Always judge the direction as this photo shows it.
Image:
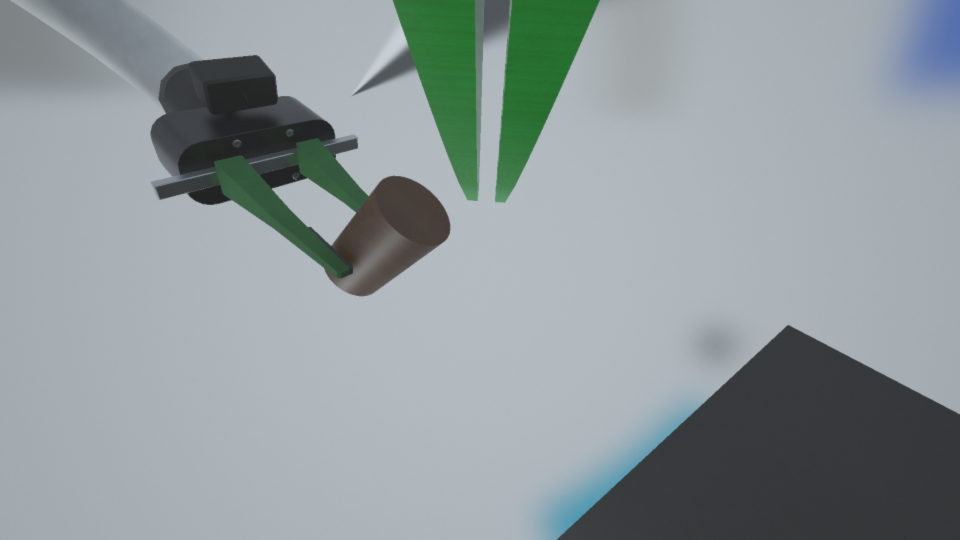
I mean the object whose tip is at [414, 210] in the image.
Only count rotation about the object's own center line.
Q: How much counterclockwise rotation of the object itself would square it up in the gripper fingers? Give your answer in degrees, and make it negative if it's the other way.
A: -26
